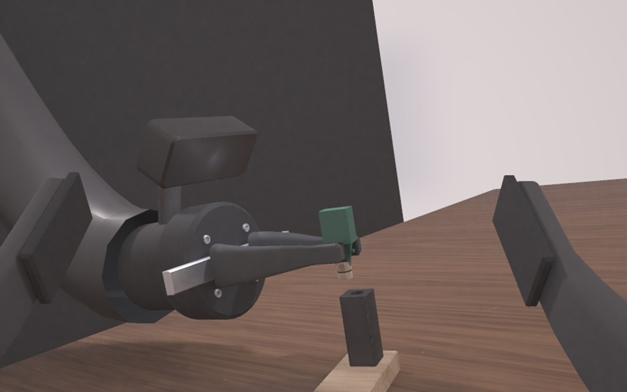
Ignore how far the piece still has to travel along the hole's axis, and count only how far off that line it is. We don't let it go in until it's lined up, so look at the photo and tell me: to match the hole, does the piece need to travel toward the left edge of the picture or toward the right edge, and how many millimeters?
Toward the right edge, 4.5 mm
